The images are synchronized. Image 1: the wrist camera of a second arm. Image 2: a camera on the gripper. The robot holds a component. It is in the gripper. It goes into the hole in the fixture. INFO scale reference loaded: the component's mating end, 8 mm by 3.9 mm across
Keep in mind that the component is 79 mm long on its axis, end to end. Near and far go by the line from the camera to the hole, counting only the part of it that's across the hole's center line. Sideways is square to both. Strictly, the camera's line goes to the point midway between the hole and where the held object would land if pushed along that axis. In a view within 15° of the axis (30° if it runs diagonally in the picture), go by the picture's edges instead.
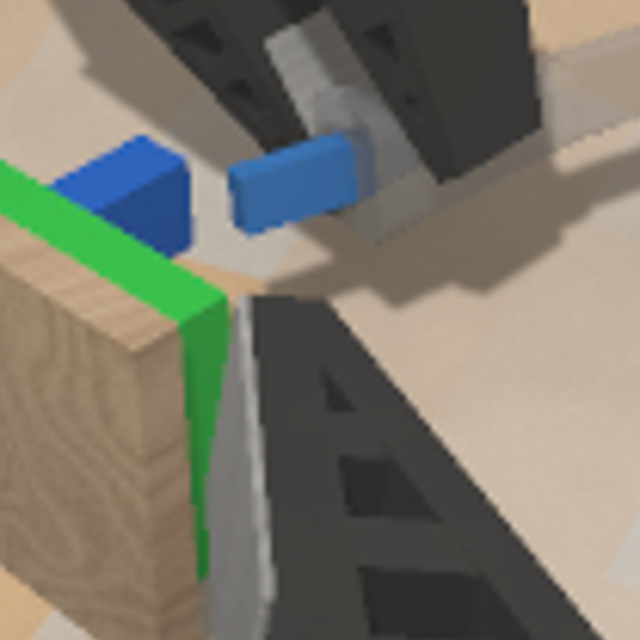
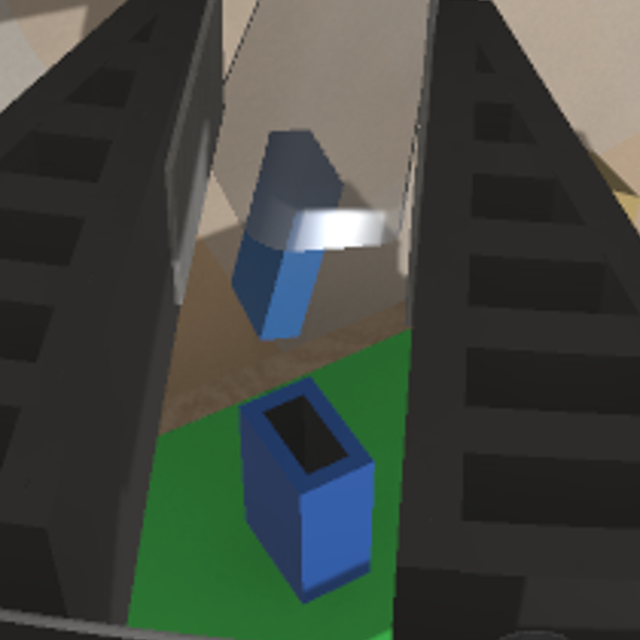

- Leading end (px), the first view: (236, 202)
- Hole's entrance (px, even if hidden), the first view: (167, 190)
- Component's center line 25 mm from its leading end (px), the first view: (412, 145)
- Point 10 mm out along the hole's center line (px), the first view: (229, 155)
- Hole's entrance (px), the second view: (305, 434)
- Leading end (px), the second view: (263, 311)
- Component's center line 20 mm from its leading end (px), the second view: (310, 143)
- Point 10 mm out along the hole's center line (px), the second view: (304, 370)
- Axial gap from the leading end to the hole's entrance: 10.9 mm
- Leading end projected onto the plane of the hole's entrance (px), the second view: (266, 382)
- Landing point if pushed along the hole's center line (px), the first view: (170, 241)
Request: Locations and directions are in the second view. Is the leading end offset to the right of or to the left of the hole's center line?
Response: Left
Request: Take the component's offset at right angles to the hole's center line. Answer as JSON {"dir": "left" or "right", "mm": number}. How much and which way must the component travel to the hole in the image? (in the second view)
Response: {"dir": "right", "mm": 3.7}
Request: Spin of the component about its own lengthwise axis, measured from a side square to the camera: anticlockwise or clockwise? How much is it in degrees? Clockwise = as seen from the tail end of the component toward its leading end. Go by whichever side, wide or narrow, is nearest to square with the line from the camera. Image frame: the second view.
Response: 31° anticlockwise
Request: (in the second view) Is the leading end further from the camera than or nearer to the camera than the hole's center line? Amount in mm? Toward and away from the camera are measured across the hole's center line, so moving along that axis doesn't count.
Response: 6.4 mm further
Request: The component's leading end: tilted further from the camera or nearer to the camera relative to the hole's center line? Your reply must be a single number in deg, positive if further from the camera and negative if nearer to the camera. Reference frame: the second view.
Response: -9
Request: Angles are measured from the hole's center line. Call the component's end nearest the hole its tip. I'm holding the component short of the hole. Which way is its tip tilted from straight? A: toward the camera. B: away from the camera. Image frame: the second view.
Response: A
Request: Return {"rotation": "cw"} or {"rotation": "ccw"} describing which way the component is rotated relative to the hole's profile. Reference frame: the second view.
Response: {"rotation": "cw"}
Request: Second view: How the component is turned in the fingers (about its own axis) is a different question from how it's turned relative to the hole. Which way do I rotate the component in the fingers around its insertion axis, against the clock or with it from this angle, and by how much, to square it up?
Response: With the clock, 28°
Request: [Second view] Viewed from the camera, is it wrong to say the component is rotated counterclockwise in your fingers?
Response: No
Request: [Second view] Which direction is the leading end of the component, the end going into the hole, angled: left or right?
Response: left
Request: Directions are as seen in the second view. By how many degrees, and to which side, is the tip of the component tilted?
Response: 13° to the left
